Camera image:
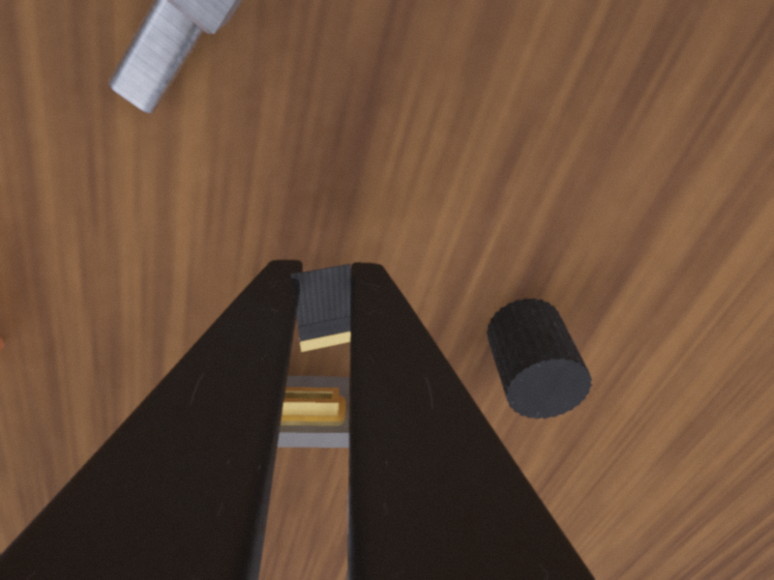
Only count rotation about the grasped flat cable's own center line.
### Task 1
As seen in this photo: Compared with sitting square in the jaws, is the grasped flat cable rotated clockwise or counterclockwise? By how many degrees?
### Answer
counterclockwise, 14°
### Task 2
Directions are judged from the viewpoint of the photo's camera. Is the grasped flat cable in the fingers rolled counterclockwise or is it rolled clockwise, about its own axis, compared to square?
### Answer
counterclockwise
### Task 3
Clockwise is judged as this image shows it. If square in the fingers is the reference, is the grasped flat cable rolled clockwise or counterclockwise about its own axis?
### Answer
counterclockwise
